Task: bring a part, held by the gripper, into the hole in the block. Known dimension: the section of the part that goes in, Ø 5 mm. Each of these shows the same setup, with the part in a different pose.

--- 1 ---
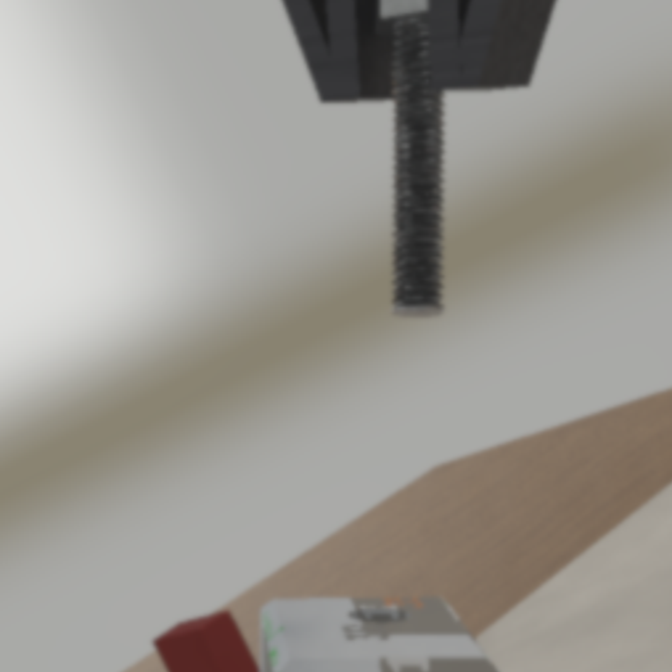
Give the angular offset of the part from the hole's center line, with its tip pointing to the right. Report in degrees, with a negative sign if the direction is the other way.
0
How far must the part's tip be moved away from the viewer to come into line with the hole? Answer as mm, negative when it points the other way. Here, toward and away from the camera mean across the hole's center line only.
2.3
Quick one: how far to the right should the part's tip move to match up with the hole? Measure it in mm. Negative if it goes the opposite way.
-3.5
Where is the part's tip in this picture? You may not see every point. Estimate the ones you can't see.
(417,313)
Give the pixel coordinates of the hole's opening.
(379,615)
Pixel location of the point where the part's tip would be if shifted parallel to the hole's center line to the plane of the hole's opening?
(415,621)

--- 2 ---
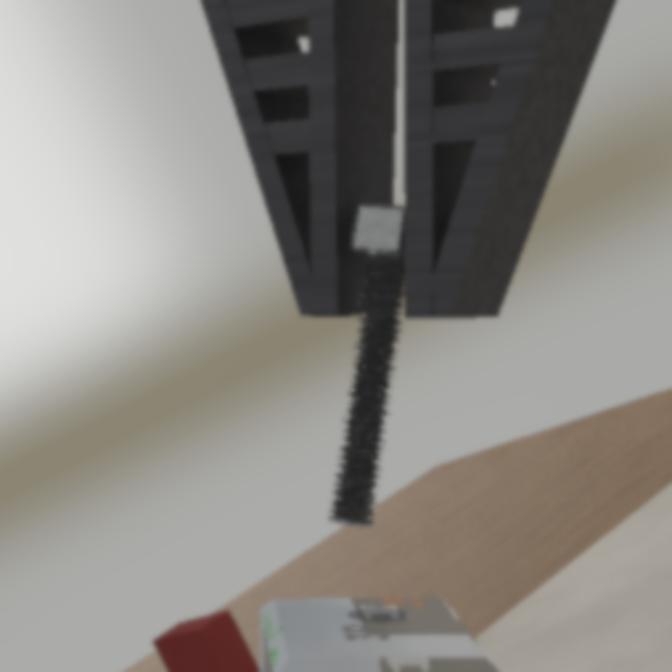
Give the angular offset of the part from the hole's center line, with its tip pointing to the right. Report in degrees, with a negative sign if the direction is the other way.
-8
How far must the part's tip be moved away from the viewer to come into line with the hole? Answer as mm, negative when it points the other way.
-5.2
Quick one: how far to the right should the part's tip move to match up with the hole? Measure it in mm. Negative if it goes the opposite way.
2.9
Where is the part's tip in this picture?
(350,524)
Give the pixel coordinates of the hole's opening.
(379,615)
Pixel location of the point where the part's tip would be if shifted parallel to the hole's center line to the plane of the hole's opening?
(350,602)

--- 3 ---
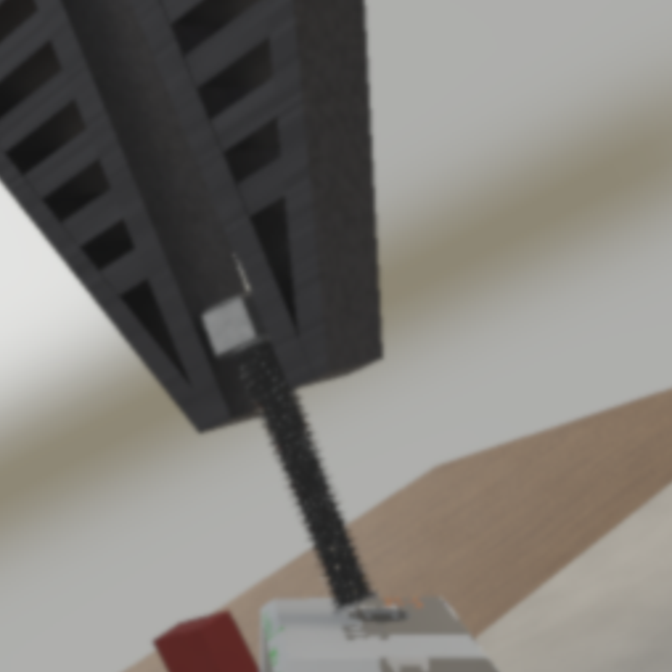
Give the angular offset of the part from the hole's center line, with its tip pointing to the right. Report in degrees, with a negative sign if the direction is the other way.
21
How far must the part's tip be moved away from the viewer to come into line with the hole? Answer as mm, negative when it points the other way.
2.1
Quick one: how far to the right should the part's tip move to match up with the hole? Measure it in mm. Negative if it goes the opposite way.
2.2
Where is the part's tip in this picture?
(356,605)
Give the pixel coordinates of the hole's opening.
(379,615)
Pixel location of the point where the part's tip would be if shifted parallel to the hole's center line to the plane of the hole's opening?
(356,619)

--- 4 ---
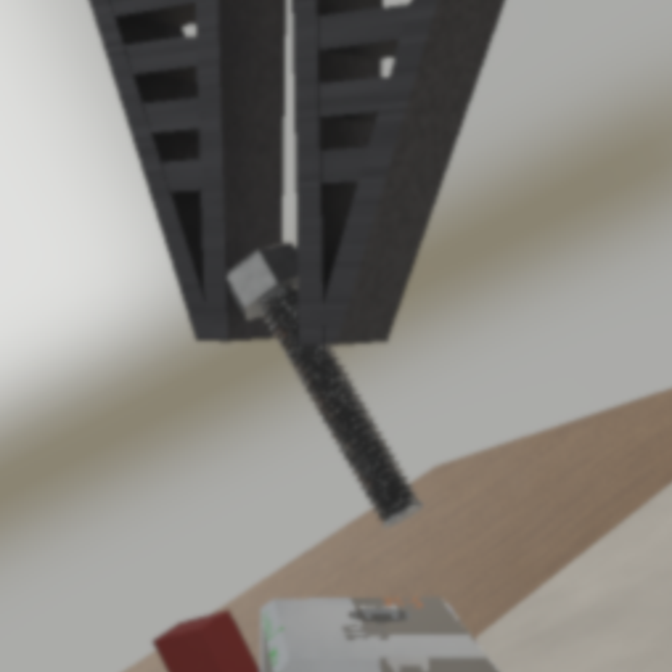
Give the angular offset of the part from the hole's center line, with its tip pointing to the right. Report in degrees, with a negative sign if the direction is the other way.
30
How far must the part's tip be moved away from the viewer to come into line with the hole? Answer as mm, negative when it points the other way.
-9.3
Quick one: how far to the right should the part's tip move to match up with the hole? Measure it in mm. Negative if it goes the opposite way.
-2.4
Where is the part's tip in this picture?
(403,517)
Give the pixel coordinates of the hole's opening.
(379,615)
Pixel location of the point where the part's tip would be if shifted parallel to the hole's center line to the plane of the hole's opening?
(403,594)

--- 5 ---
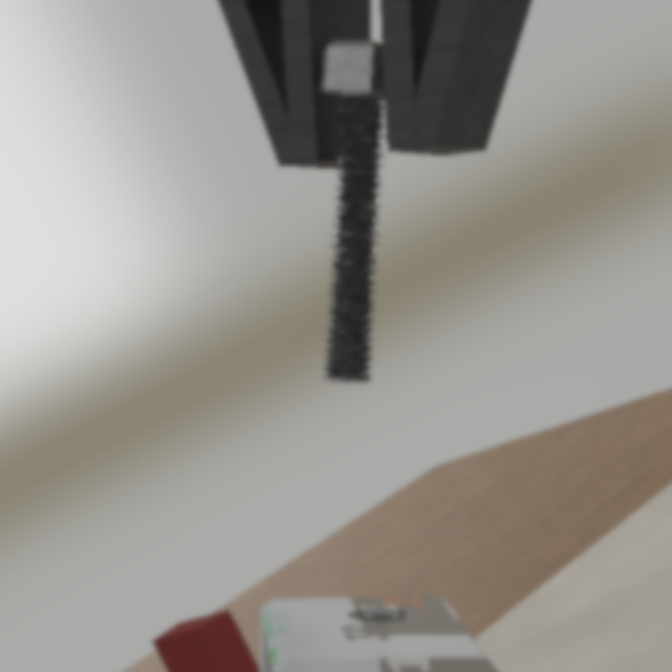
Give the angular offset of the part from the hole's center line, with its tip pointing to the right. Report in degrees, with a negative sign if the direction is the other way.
-3
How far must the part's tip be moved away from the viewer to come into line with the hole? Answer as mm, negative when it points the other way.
-2.4
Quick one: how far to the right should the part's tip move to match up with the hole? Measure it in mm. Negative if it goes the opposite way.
3.2
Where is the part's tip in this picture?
(346,380)
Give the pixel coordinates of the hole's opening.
(379,615)
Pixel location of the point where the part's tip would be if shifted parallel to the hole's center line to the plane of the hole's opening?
(346,609)

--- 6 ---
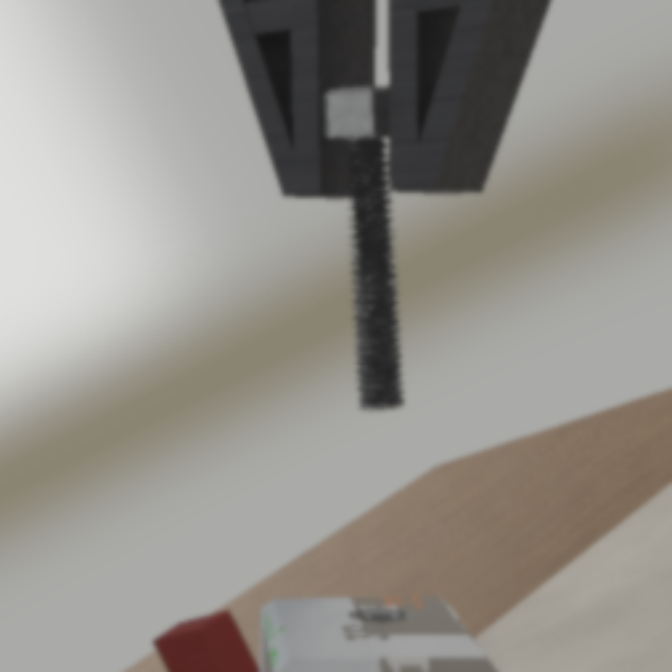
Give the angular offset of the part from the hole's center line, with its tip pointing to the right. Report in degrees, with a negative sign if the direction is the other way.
3
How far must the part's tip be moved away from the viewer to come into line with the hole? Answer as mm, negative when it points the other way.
-9.1
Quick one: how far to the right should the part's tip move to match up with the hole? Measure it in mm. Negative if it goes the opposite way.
-0.1
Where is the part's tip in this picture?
(381,407)
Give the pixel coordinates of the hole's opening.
(379,615)
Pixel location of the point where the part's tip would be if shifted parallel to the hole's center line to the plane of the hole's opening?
(380,595)

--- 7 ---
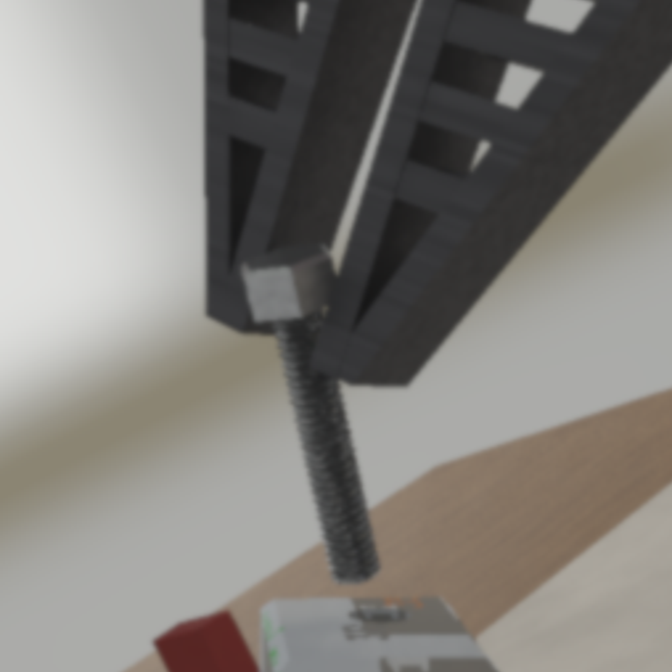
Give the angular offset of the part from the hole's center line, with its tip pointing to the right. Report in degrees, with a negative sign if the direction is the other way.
11
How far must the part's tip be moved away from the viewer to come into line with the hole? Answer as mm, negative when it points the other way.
3.1
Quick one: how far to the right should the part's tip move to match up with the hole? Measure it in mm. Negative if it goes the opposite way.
2.2
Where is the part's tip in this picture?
(356,573)
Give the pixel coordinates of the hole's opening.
(379,615)
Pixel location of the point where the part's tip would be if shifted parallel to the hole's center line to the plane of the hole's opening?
(356,622)

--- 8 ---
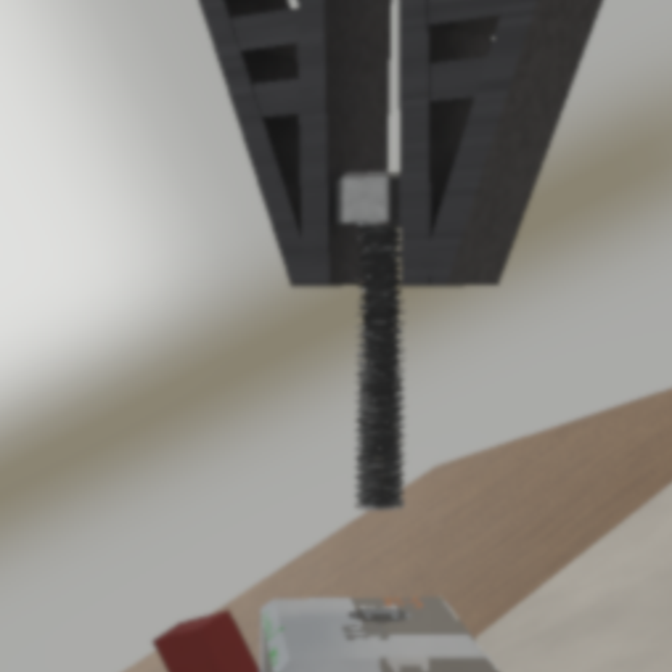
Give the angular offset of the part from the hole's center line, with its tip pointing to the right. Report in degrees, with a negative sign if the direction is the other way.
0
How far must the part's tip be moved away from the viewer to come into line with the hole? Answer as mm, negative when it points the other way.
0.0
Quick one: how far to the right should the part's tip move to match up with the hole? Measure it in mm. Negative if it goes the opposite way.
0.0
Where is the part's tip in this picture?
(379,507)
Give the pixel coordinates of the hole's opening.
(379,615)
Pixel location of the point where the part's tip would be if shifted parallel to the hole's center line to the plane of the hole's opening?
(379,615)
